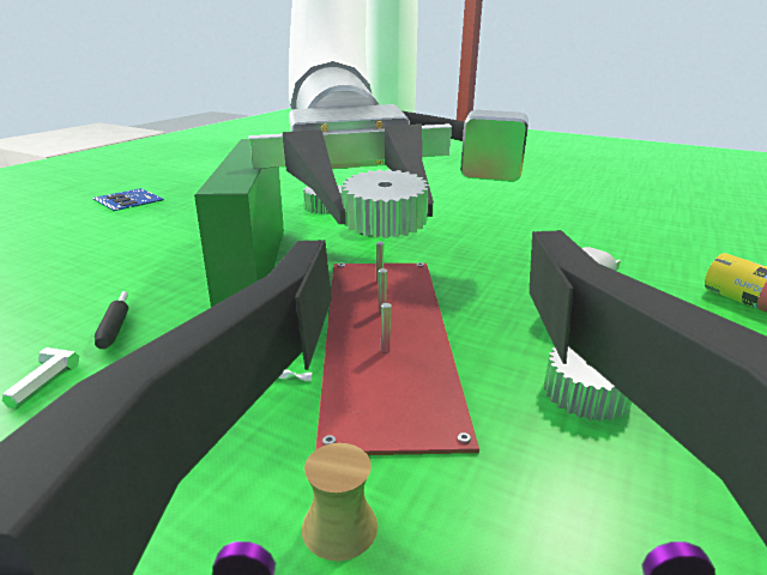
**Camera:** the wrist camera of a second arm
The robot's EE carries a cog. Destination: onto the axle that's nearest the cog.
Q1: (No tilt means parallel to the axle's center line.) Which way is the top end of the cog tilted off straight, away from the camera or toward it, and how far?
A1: Toward the camera, 5.4 degrees

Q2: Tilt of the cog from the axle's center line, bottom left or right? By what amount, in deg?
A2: 0.9° right

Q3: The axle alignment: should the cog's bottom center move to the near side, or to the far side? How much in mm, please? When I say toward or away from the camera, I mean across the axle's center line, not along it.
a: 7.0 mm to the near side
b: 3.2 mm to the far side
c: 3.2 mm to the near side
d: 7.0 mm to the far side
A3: c

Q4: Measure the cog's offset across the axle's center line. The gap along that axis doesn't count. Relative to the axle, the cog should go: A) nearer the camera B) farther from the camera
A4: A

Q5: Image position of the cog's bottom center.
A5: [385, 219]

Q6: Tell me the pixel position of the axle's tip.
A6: [386, 304]

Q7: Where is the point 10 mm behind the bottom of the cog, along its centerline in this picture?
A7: [385, 199]

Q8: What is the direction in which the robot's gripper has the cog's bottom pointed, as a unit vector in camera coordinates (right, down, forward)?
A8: [0.00, 0.85, 0.53]

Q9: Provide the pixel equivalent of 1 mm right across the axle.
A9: 2.0

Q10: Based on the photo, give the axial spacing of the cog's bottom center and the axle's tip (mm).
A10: 44.1

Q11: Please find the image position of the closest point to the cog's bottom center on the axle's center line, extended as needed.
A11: [387, 221]

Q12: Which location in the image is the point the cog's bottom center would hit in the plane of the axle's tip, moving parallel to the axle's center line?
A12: [383, 301]
